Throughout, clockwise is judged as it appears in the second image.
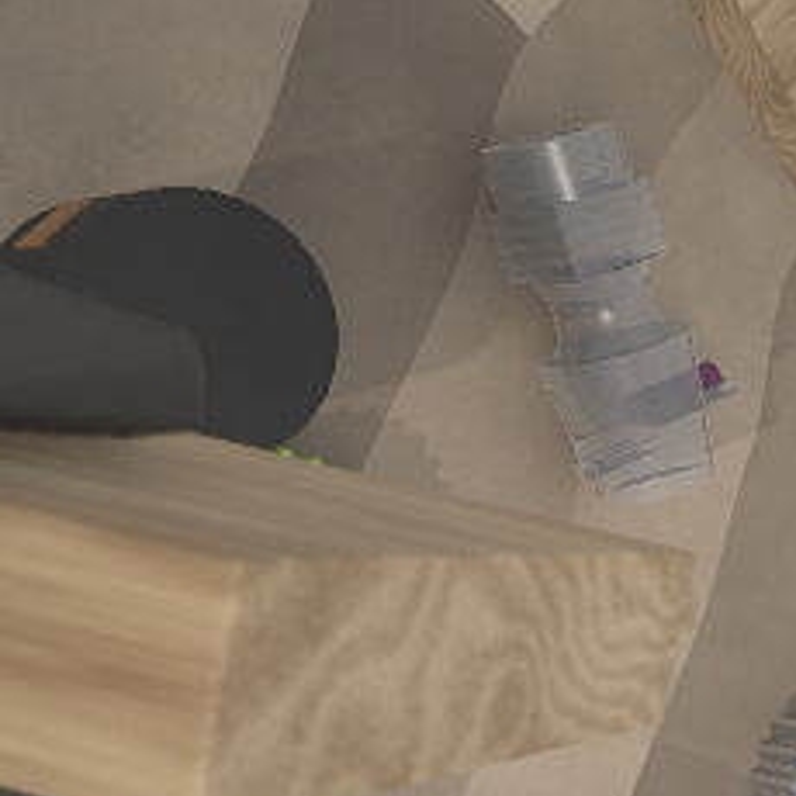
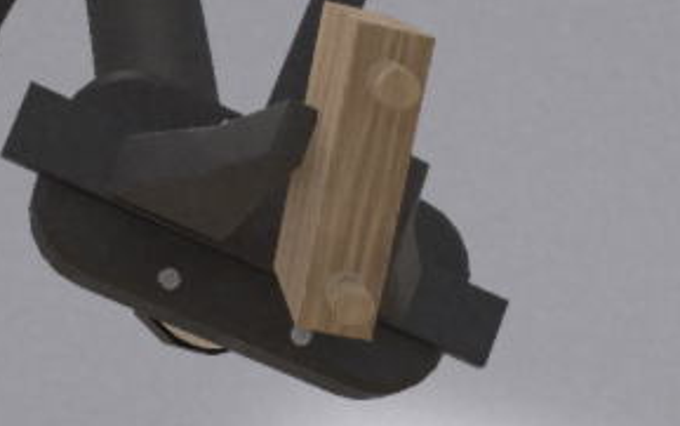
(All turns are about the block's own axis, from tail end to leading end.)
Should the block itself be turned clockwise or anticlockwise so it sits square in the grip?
Clockwise
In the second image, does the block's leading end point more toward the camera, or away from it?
Toward
